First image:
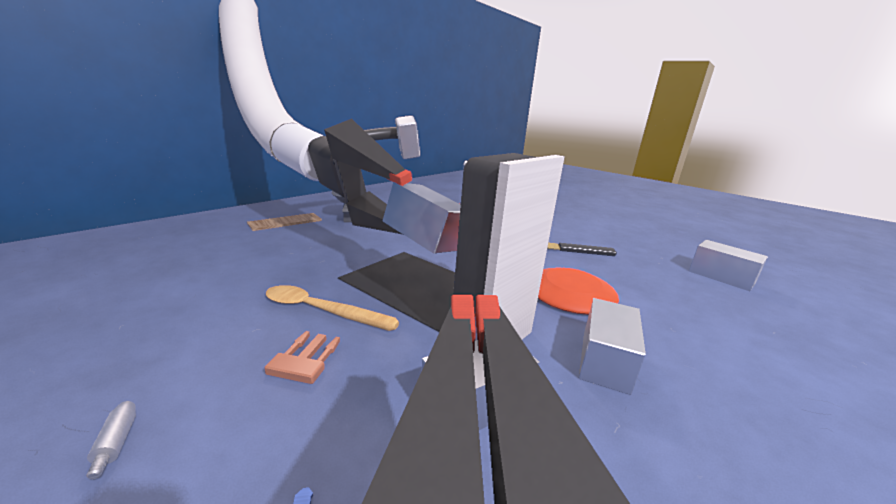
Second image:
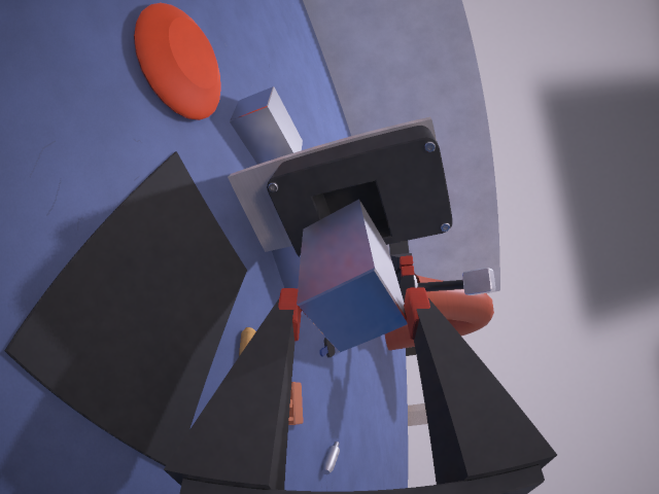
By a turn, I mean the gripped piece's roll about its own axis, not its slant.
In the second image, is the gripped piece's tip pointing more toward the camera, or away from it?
Away
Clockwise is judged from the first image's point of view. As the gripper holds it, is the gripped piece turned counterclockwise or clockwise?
Clockwise
